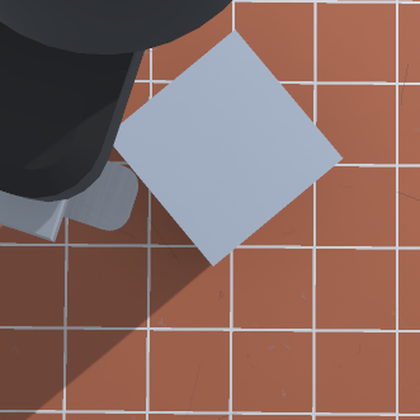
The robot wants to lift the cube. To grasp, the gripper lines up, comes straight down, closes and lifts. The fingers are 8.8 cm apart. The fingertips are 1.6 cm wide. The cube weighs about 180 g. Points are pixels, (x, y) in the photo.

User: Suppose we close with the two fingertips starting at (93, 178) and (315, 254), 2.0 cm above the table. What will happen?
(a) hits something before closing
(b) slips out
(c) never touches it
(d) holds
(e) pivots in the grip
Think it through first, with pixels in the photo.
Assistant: Way in: clear.
The fingers overlap it by 3.8 cm from their tips.
They meet a corner or a slope.
That's too steep for friction to hold.
Answer: b
